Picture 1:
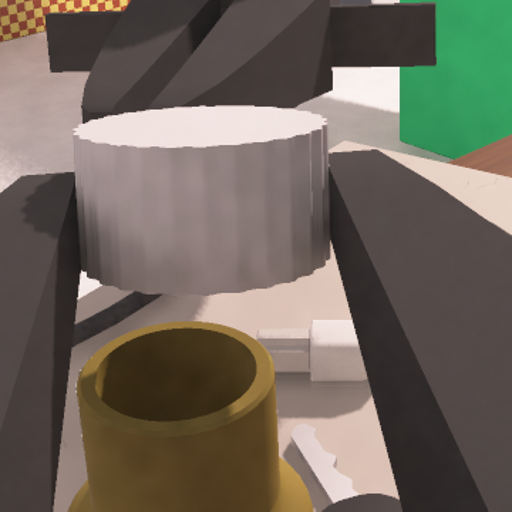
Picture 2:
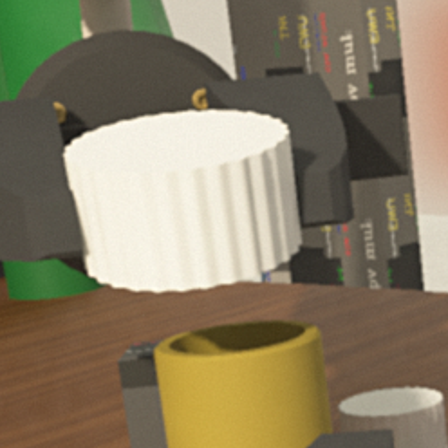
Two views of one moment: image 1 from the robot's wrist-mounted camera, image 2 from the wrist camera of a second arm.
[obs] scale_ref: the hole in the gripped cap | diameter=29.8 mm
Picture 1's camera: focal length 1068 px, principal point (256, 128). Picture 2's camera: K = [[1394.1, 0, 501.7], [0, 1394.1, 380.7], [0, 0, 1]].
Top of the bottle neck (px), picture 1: (175, 371)
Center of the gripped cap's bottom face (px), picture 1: (206, 256)
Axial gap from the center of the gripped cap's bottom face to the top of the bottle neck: 16 mm
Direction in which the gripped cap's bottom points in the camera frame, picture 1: [0.03, 0.99, 0.16]
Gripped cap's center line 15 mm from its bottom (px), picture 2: (181, 161)
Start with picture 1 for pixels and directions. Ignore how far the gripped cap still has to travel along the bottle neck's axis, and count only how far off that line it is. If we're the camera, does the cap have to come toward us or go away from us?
toward us
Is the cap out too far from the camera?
Yes
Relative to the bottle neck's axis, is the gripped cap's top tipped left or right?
Right
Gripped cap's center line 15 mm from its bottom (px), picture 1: (201, 149)
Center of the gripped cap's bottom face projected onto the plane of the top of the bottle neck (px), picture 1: (213, 354)
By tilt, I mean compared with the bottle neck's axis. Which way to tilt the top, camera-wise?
Toward the camera.
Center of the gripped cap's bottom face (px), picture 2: (194, 250)
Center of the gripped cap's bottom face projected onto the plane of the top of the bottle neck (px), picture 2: (207, 346)
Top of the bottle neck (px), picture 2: (237, 337)
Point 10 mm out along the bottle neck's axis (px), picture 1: (170, 309)
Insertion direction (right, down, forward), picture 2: [0.08, 0.97, 0.25]
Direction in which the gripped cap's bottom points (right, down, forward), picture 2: [0.05, 0.90, 0.44]
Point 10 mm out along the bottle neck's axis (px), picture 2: (230, 279)
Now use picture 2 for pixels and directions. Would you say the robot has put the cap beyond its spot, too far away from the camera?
No
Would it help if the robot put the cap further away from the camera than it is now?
Yes
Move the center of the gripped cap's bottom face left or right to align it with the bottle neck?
Right
